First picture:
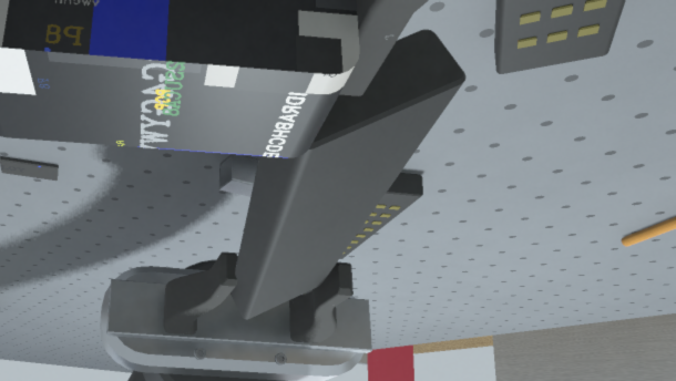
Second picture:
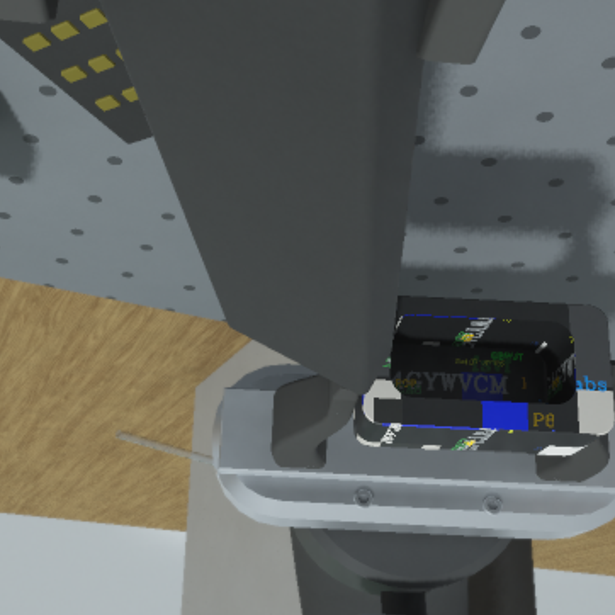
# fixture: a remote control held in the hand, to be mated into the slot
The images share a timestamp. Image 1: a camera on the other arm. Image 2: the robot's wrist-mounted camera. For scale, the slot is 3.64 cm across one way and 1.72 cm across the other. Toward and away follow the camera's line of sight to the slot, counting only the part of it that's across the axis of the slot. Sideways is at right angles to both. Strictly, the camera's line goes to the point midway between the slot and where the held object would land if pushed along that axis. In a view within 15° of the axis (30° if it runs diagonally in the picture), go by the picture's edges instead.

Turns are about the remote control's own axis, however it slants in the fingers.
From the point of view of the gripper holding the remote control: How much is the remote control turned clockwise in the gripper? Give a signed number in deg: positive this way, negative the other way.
27

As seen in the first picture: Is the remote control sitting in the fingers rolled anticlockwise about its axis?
Yes

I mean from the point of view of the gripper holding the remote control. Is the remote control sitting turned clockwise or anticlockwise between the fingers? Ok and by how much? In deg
27° clockwise

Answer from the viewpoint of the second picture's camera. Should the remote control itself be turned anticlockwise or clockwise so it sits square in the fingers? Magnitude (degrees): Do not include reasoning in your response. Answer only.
27° anticlockwise

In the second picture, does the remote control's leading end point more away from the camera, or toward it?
Away
